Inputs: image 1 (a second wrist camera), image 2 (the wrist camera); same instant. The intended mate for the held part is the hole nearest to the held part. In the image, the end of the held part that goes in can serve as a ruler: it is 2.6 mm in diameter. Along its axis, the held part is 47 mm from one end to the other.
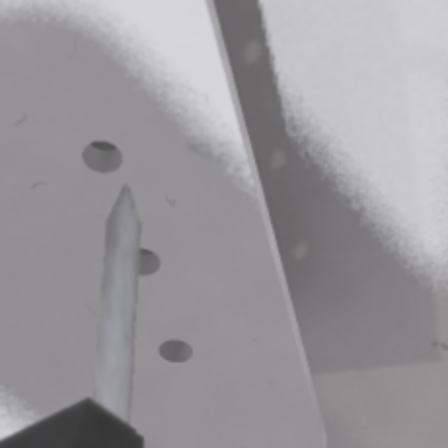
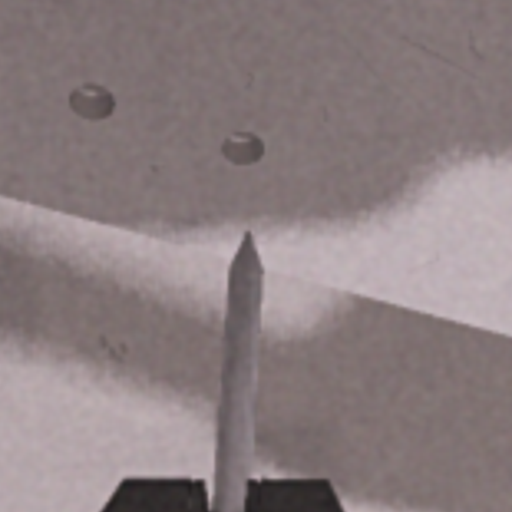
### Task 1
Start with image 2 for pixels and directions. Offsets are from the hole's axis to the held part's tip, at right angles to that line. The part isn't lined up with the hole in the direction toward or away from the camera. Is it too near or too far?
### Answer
Too far

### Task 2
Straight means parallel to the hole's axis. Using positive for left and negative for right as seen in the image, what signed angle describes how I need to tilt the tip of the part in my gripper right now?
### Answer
4°
